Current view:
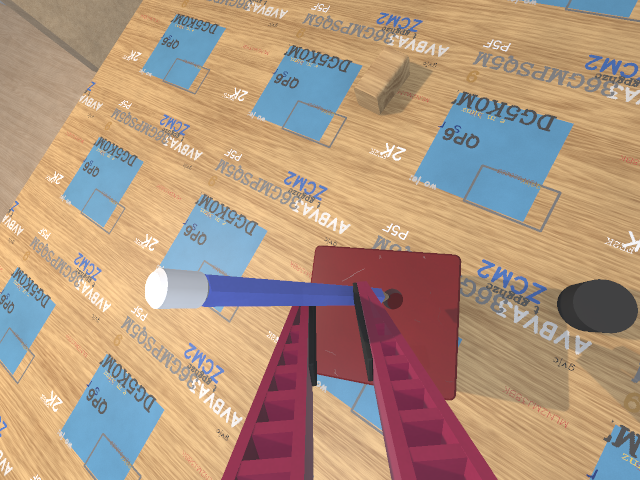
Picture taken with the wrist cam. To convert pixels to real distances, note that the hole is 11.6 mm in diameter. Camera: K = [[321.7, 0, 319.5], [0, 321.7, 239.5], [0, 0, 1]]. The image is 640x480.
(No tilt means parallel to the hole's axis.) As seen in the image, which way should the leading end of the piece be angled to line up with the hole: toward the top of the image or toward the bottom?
bottom
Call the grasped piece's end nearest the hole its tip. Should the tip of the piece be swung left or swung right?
It should be swung left.
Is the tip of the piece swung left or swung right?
It's swung right.
